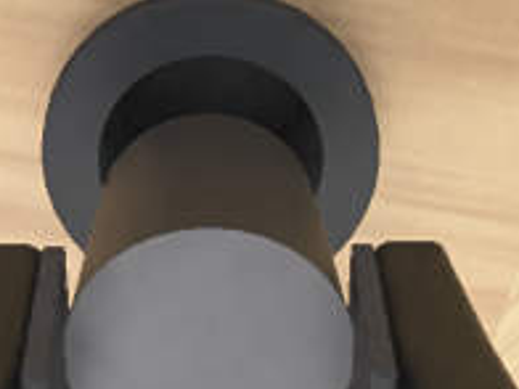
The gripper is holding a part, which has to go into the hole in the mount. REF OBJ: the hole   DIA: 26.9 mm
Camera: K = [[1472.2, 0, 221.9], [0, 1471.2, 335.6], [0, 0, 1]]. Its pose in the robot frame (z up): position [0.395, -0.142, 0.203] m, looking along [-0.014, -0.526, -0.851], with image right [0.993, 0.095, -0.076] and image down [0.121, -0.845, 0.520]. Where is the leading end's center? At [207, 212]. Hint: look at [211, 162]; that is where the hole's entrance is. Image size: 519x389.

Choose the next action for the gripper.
Shift the part 0.9 mm towards the camera. Then slide it straight in.
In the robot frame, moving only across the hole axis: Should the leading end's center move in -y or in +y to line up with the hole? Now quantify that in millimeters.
0.9 mm +y
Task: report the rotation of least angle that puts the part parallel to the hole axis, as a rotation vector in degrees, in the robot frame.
[0, 0, 0]
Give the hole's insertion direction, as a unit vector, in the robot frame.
[-0.09, 0.01, -1.00]
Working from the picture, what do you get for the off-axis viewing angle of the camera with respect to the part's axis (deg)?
28
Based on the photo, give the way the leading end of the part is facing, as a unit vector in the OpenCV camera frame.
[-0.01, -0.54, 0.84]
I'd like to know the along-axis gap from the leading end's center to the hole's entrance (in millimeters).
11.1
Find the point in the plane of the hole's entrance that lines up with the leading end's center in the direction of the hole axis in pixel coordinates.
[207, 168]
